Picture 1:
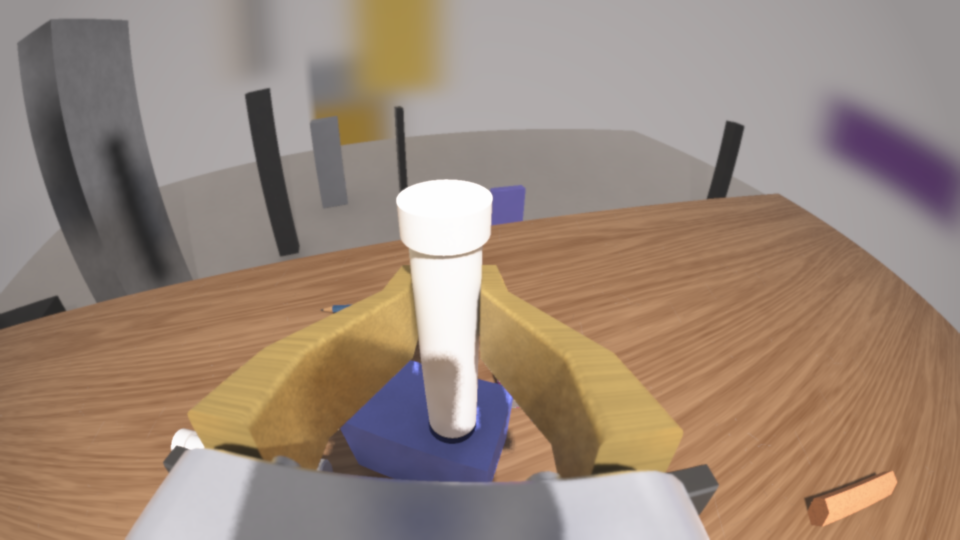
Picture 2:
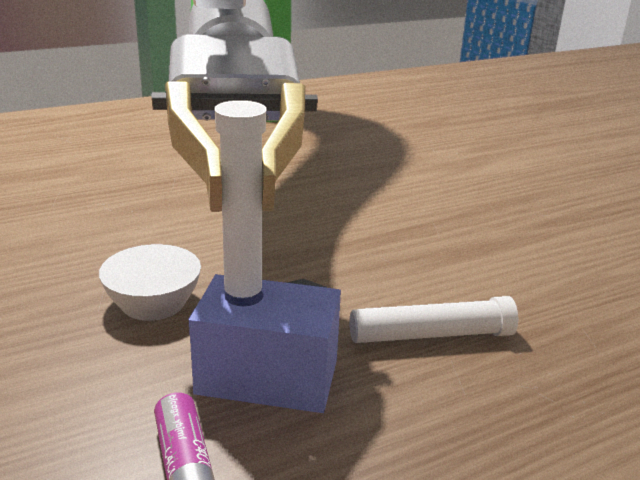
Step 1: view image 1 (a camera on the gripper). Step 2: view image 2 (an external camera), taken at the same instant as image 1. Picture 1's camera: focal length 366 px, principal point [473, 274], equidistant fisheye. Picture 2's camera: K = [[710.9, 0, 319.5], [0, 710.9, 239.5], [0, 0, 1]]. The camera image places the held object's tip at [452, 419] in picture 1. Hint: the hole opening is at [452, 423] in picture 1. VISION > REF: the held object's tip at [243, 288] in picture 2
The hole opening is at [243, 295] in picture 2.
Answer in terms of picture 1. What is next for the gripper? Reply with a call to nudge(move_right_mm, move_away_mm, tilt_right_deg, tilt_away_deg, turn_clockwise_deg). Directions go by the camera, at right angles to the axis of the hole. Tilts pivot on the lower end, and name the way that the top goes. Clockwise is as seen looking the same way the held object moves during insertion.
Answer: nudge(-0.3, 0.4, 0, 0, 0)
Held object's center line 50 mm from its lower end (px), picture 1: [449, 341]
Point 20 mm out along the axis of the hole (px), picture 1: [450, 398]
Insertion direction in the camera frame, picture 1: [-0.02, 0.82, 0.57]
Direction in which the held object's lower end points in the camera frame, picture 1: [-0.02, 0.82, 0.58]
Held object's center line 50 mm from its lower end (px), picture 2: [242, 206]
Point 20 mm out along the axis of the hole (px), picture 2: [243, 264]
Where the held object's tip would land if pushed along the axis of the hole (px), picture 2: [243, 295]
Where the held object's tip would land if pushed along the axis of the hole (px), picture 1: [453, 424]
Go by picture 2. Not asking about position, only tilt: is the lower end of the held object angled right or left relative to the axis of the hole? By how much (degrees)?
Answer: 0°
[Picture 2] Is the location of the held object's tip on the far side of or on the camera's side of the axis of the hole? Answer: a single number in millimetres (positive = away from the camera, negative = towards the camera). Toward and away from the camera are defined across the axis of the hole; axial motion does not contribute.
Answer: 0.3
